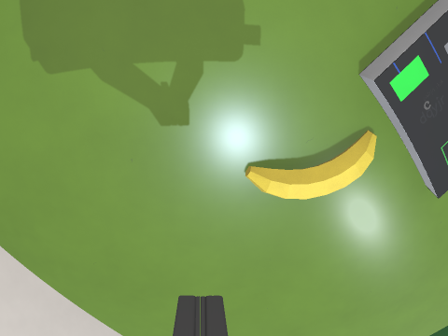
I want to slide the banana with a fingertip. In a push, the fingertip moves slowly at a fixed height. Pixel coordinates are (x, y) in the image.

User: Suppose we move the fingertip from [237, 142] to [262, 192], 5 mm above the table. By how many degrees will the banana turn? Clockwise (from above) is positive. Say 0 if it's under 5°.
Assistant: -29
